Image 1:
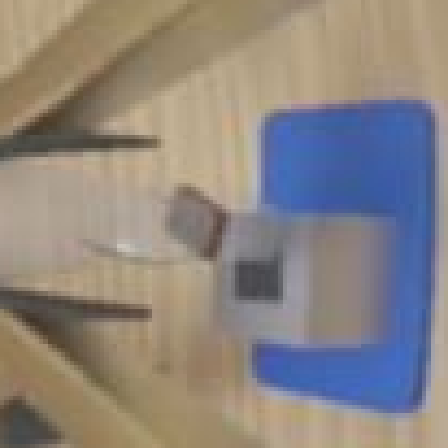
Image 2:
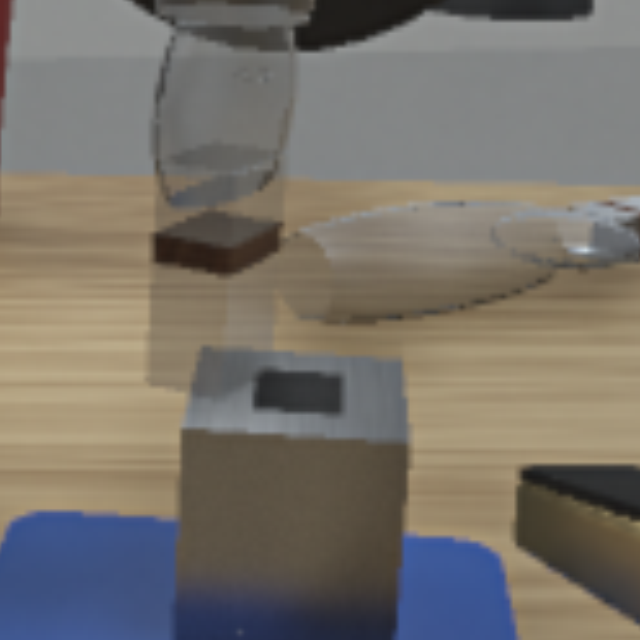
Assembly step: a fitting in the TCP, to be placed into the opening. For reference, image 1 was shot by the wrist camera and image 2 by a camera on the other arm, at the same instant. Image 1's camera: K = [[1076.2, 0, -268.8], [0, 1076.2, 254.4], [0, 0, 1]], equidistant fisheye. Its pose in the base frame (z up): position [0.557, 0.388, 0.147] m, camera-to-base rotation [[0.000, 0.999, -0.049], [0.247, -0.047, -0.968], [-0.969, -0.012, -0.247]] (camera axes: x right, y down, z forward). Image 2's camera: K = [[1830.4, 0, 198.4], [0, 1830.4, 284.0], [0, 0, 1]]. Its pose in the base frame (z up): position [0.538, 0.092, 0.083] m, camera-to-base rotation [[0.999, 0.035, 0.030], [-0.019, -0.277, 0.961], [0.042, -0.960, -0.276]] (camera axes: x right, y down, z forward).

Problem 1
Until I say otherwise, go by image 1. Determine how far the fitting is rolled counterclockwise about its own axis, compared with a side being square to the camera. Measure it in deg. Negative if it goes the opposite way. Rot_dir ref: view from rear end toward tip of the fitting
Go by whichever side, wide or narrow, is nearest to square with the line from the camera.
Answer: -23
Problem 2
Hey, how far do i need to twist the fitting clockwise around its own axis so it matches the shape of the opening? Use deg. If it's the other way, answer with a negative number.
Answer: -22
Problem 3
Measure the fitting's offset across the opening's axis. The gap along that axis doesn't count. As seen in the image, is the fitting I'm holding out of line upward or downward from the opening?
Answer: upward
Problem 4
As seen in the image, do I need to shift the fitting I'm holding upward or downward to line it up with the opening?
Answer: downward
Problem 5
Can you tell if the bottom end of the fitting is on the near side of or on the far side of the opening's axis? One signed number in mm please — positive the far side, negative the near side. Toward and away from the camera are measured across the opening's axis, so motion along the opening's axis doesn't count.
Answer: -0.6
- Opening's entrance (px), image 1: (258, 276)
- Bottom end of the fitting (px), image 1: (258, 222)
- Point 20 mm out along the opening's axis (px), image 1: (162, 275)
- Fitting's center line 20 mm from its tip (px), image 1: (161, 221)
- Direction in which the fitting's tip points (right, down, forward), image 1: [0.97, -0.01, 0.24]
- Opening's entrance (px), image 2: (298, 391)
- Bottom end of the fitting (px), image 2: (209, 377)
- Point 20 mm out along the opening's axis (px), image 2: (311, 184)
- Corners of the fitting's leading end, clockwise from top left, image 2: (148, 384), (199, 355), (268, 370), (219, 401)
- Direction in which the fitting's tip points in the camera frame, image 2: [-0.06, 0.96, 0.28]
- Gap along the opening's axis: 0.7 mm
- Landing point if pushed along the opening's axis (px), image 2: (209, 384)
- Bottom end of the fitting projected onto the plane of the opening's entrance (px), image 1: (261, 222)
